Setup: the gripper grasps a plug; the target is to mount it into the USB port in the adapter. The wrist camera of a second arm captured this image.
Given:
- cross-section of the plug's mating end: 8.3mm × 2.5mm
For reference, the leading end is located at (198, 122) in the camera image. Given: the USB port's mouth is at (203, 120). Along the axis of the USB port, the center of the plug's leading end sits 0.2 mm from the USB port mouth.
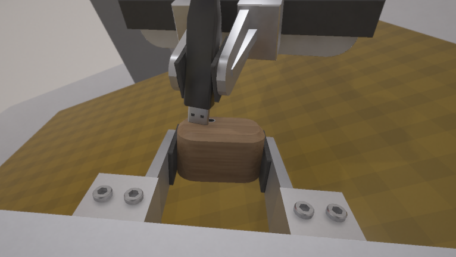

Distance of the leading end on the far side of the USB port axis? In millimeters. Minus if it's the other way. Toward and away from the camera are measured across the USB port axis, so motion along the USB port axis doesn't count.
-4
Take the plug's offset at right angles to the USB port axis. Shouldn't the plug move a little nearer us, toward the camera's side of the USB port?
No
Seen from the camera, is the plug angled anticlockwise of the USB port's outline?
No
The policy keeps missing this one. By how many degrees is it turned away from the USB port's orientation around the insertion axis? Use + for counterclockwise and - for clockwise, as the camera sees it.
-19°
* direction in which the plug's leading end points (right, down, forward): [-0.07, 0.92, 0.38]
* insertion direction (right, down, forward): [-0.05, 0.92, 0.38]
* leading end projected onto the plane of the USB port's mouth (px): (198, 123)
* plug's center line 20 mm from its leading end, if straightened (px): (199, 70)
